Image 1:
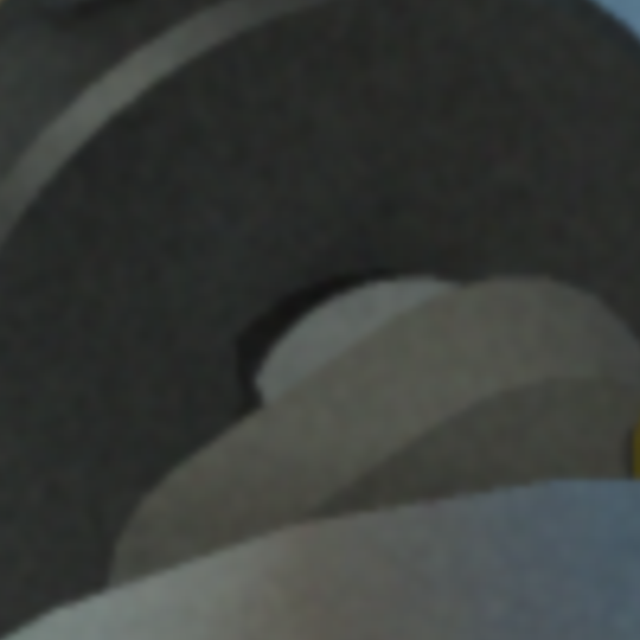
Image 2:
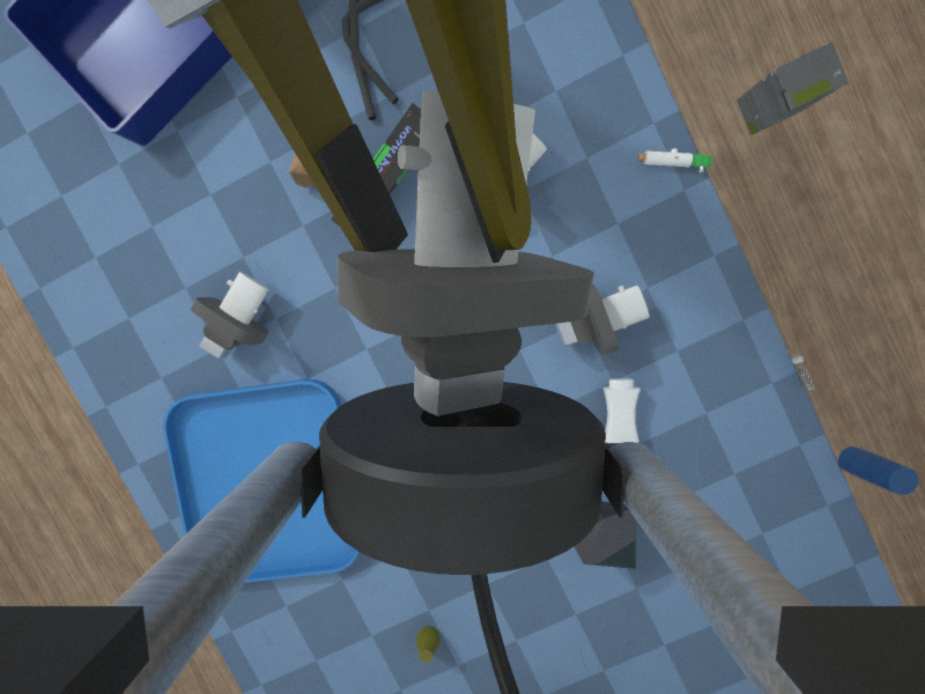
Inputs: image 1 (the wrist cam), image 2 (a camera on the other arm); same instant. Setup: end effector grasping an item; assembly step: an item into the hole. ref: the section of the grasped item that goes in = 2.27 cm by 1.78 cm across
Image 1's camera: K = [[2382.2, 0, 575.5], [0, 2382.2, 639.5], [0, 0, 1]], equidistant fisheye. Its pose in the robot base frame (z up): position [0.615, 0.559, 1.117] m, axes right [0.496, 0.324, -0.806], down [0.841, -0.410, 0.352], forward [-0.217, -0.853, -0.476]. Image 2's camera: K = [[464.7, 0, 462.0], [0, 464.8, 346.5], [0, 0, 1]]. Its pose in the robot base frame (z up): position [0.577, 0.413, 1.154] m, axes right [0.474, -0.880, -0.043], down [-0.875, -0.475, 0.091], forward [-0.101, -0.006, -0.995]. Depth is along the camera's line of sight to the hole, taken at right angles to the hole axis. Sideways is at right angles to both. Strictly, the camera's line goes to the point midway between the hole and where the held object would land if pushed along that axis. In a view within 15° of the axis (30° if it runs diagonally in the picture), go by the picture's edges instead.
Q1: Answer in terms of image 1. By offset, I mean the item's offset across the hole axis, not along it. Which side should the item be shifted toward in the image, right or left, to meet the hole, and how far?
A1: Left, 4 mm

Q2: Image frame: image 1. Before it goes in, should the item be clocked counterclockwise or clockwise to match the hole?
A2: clockwise

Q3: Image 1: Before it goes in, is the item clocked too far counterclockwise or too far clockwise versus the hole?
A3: counterclockwise

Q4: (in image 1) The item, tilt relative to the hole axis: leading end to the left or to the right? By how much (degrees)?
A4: right, 10°

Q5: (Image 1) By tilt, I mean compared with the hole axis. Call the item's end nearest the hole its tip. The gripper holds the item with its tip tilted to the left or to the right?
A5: The tip is tilted to the right.

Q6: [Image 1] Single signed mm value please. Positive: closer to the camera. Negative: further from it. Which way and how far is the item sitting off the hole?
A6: 2
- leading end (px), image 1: [384, 392]
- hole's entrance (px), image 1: [337, 415]
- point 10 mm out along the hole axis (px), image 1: [395, 483]
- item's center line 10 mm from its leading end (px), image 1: [425, 475]
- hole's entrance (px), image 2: [471, 415]
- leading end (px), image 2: [457, 398]
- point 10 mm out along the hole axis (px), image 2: [471, 377]
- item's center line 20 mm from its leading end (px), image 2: [463, 325]
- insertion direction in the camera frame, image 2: [0.00, 0.98, 0.20]
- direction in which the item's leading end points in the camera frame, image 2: [-0.08, 0.94, 0.34]
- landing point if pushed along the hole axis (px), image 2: [457, 412]
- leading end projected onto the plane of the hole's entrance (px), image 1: [363, 369]
